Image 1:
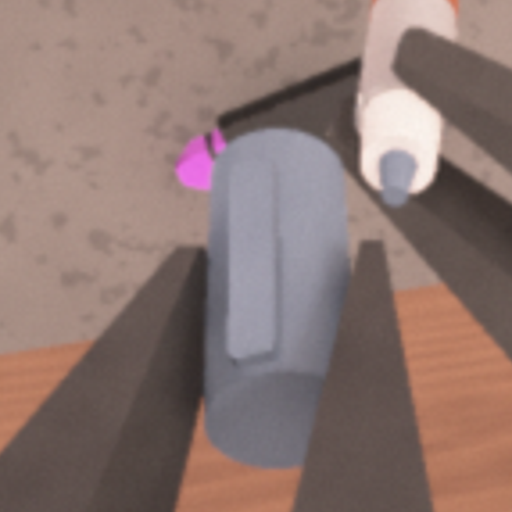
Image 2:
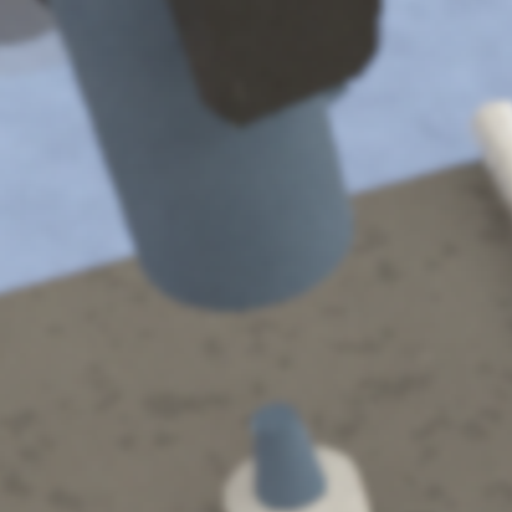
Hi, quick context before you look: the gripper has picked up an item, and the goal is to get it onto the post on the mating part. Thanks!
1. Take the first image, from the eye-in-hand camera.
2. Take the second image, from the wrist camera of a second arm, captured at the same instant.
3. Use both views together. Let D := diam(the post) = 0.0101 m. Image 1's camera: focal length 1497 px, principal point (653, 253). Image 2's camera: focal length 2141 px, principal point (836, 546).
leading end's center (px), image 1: (277, 177)
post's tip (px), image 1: (394, 195)
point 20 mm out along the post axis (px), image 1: (382, 303)
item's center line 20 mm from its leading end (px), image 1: (280, 302)
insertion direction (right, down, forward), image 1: [-0.07, -0.63, 0.78]
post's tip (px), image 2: (274, 417)
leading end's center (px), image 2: (246, 237)
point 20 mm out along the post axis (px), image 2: (215, 161)
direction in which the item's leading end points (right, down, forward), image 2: [-0.01, 0.61, 0.79]
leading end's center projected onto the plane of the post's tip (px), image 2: (260, 295)
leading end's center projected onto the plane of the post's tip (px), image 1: (283, 152)

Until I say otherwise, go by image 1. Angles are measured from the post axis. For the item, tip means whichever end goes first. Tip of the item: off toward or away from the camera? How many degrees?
Toward, 4.1°

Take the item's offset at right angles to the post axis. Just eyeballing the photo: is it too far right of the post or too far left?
It's too far left.

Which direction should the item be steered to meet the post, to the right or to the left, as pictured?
It should be steered to the right.

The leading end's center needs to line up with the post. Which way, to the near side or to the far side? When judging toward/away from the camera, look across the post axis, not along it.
far side

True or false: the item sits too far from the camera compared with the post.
False

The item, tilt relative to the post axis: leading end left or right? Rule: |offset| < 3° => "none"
left

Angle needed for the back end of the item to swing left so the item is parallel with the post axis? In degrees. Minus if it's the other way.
8.3
